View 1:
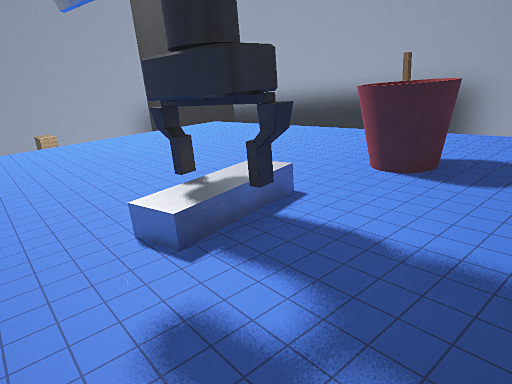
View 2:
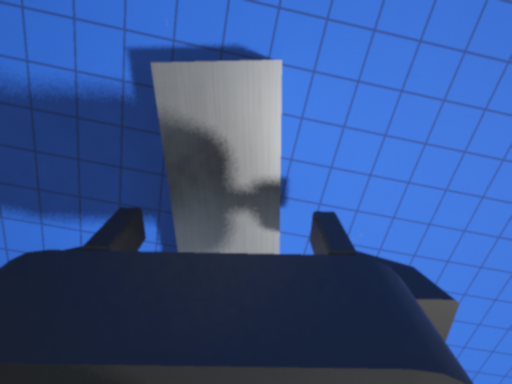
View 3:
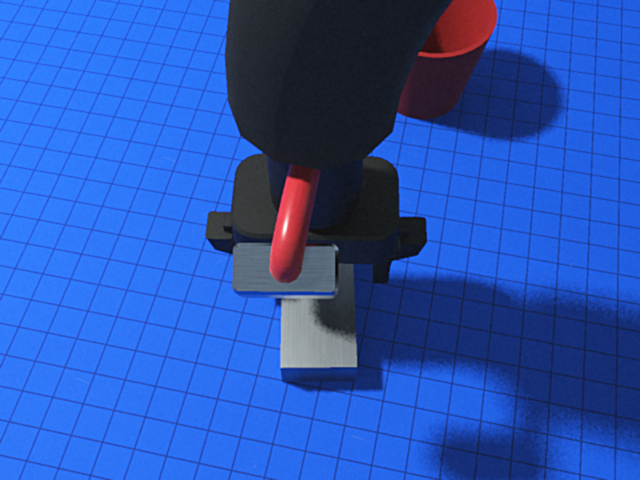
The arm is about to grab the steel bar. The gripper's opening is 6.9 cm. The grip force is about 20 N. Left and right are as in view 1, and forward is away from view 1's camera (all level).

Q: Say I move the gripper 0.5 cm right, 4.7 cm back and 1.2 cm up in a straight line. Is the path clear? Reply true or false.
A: true
